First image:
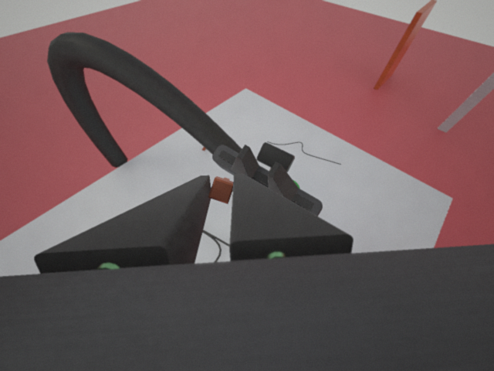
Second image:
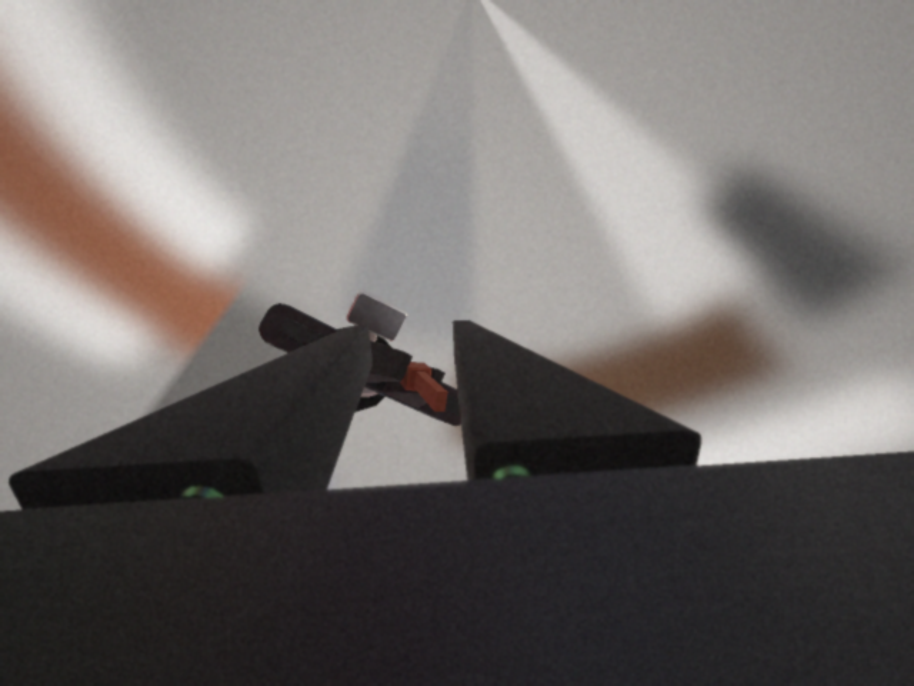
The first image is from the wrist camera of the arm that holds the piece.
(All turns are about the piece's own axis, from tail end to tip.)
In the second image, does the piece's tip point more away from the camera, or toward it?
Toward
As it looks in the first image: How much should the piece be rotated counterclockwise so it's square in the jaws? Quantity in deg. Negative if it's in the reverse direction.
+22
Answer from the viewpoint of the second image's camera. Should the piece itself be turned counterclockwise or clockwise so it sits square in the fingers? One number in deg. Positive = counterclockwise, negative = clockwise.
-22
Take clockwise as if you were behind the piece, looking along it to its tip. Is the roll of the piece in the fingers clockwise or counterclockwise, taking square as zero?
Clockwise
